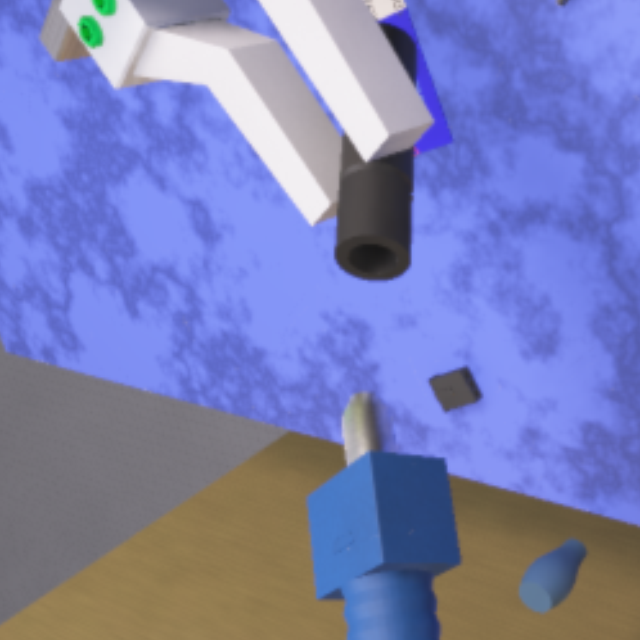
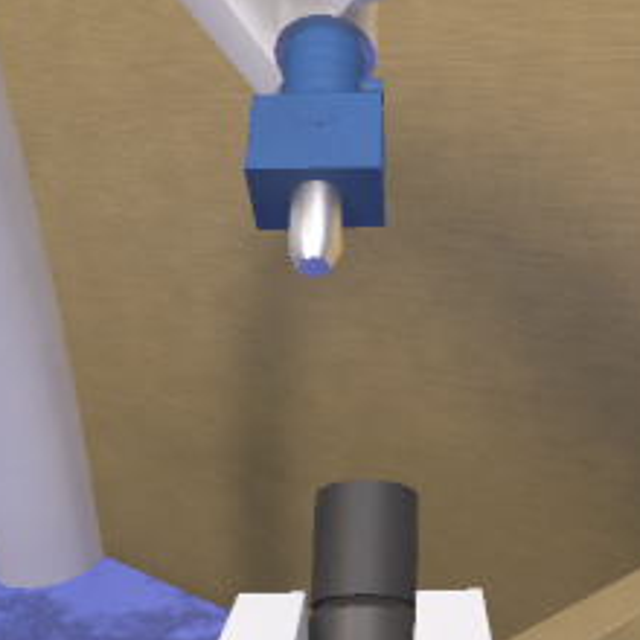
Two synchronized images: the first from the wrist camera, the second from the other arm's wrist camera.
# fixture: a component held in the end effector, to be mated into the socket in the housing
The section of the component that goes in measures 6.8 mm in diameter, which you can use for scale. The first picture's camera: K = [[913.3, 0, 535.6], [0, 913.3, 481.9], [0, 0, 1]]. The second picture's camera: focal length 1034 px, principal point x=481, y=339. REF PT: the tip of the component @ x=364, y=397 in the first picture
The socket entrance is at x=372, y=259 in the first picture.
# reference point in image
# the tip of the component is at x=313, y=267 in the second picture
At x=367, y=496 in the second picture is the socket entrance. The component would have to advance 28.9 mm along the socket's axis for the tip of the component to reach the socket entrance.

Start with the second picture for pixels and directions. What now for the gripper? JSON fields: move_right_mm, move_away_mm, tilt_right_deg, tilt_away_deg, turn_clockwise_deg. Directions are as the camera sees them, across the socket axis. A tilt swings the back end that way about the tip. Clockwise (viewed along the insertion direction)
{"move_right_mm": 7.6, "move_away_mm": 3.1, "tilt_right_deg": 0, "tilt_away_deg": -10, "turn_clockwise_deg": 0}
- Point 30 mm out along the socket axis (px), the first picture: x=364, y=431
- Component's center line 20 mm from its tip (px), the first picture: x=382, y=537
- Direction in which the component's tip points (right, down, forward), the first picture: [-0.17, -0.94, 0.30]
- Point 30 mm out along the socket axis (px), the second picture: x=373, y=274
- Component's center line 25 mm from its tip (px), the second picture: x=321, y=130
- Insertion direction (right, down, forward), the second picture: [0.02, 0.89, -0.45]
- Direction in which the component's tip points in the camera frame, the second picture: [0.05, 0.81, -0.59]
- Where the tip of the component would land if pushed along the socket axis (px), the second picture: x=300, y=486
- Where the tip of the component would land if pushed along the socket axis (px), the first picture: x=373, y=225
